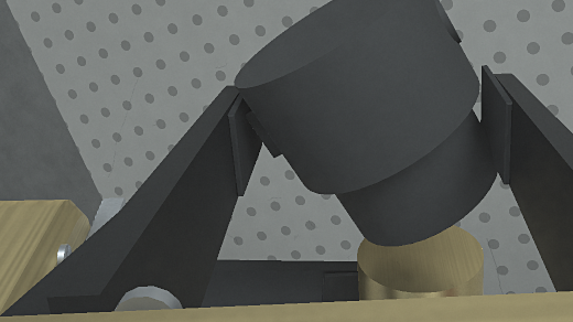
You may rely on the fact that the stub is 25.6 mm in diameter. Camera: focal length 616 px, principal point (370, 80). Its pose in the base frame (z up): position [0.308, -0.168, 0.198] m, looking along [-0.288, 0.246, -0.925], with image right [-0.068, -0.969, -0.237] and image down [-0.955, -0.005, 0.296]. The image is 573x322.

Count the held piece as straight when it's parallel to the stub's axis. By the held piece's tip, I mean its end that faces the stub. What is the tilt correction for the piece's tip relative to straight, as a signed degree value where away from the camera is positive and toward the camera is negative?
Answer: -4.3°
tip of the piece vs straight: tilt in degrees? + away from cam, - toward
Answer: +4.3°
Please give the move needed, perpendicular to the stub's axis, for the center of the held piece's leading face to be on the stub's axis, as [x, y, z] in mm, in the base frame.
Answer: [0.1, 1.9, -0.5]
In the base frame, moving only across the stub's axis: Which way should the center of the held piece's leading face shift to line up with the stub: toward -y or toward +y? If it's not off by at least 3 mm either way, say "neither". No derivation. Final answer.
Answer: neither
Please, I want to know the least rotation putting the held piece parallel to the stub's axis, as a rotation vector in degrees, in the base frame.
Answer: [1, 8, -26]
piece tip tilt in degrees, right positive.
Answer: 27.3
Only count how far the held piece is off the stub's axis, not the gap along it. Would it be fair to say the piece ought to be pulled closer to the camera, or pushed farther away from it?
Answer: pushed
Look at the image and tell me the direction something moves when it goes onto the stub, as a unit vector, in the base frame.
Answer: [-1.00, 0.03, -0.02]
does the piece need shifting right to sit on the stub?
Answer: no
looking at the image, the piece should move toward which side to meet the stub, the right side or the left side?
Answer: the left side
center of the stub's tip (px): (419, 252)
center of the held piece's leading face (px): (427, 190)
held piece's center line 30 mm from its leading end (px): (349, 63)
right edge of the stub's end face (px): (483, 253)
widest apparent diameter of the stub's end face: 126 px
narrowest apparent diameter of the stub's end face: 74 px
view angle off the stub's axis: 56.0°
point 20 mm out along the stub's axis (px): (418, 163)
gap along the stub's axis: 14.6 mm
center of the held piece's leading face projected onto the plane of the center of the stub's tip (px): (428, 254)
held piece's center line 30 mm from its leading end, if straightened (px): (425, 40)
